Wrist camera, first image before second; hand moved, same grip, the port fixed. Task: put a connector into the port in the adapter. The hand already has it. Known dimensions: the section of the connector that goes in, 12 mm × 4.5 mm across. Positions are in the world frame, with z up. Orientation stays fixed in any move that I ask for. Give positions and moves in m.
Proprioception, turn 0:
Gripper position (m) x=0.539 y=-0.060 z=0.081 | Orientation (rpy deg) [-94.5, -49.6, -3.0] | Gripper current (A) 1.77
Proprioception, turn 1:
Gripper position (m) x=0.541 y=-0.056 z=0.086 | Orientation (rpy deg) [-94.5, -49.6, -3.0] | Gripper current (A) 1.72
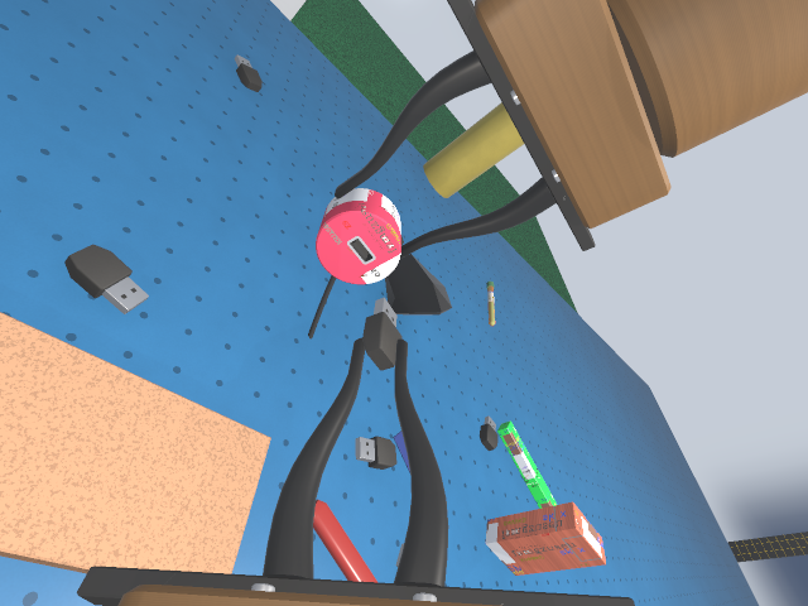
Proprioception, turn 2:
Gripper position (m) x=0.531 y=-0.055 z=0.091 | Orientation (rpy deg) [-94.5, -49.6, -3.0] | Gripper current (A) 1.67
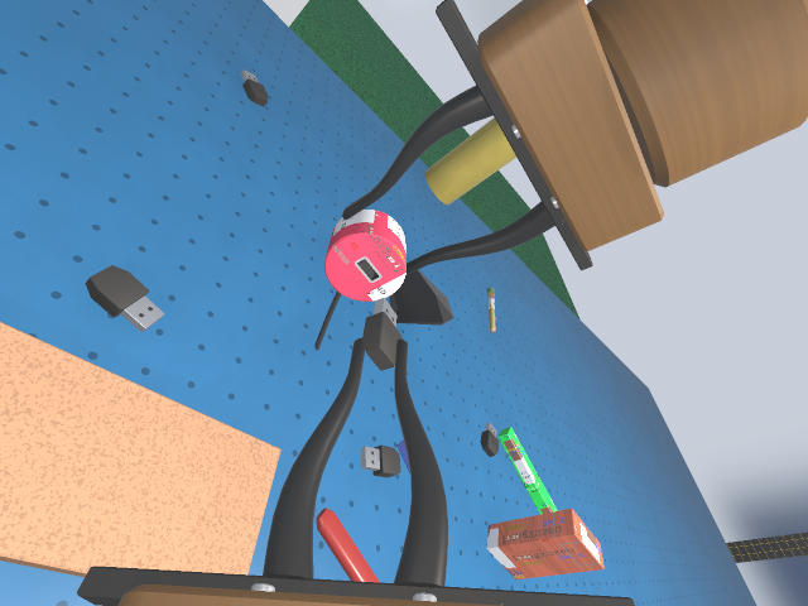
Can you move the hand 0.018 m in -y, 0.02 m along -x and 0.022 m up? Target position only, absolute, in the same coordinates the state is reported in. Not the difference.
x=0.511 y=-0.073 z=0.113

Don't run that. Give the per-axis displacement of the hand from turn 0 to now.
x=-0.008 y=0.005 z=0.010

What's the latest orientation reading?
[-94.5, -49.6, -3.0]
